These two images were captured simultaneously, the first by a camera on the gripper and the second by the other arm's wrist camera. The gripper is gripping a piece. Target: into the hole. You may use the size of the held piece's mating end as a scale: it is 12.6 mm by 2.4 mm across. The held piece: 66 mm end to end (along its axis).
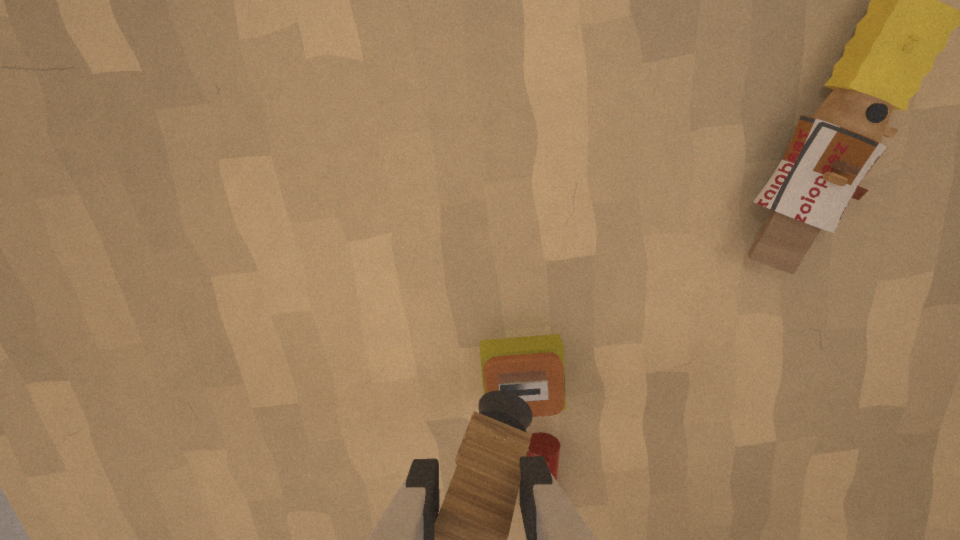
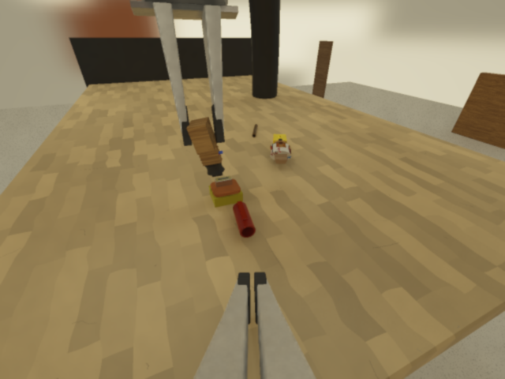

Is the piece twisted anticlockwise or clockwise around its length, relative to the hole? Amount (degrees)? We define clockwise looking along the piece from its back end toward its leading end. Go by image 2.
22 degrees clockwise

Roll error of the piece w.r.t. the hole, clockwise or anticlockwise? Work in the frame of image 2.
Clockwise

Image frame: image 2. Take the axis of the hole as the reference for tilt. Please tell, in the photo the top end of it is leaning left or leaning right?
left

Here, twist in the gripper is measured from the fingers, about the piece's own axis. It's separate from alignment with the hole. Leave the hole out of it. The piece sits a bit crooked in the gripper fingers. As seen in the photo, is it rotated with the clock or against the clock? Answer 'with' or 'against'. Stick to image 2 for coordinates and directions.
with

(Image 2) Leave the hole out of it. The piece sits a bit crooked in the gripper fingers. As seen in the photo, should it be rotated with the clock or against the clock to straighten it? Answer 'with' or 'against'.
against

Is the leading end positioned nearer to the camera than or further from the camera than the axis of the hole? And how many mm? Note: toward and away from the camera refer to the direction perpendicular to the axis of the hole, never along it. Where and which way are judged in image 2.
1 mm nearer

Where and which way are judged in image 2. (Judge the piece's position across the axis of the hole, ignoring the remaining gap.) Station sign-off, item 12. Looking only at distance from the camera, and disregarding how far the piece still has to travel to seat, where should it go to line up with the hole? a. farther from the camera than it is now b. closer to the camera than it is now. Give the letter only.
a

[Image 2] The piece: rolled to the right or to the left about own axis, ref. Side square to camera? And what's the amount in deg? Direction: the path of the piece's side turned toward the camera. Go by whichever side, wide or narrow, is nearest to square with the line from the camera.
Unclear from this view: probably between 50 degrees left and 7 degrees left. I'd look again from closer, or from another side.

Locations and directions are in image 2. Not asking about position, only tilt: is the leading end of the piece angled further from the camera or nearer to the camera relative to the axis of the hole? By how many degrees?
3 degrees further

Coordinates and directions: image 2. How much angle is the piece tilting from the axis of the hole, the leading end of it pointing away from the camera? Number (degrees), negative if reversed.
3

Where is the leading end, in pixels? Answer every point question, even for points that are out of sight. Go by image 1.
[508, 400]

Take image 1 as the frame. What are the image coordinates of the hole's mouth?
[523, 392]

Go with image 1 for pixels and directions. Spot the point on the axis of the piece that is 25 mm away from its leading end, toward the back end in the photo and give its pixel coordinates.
[495, 443]

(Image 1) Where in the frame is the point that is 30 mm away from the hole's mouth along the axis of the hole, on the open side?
[530, 442]

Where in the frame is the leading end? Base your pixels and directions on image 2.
[217, 175]

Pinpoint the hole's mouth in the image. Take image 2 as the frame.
[223, 178]

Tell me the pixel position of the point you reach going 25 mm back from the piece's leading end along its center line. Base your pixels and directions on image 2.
[210, 157]

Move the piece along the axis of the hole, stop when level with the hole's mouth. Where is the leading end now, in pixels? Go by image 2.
[218, 179]

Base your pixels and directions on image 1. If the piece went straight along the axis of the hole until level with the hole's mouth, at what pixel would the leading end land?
[507, 393]
